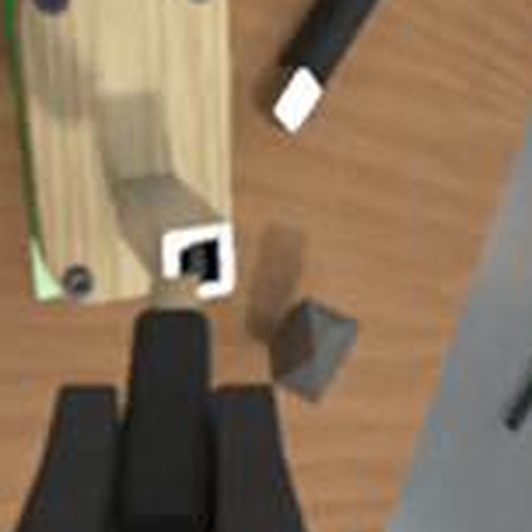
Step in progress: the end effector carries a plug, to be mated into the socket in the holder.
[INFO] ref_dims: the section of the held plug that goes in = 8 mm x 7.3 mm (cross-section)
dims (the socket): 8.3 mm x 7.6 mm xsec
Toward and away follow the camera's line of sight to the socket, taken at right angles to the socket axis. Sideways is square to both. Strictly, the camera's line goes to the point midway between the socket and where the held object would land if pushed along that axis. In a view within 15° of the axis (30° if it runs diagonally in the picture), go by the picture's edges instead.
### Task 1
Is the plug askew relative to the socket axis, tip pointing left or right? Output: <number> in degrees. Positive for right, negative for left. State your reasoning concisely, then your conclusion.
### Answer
Tip at [174, 298]
30 mm back along its center line: [168, 418]
If it were straight, that would be at [255, 406]
The difference has a component of 73.9 px left
At about 8.41 px/mm, that's 73.9 / 8.41 = 8.8 mm
Its rear end leans asin(8.8 / 30) = 17° that way, so its tip points right
Answer: 17
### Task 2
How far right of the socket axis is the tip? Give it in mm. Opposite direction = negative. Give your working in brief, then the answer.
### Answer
Tip at [174, 298], socket at [199, 263]
Gap along the axis ≈ 9.5 mm
Pushed straight in, it lands at [154, 272]
Its miss has a component of 40.2 px left
Scale that way ≈ 6.29 px/mm
Offset = 40.2 / 6.29 = 6.4 mm
Answer: -6.4
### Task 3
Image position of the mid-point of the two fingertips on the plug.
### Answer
[167, 448]
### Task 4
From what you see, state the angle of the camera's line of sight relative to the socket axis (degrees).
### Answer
32°
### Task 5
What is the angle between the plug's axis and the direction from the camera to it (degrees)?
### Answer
28°
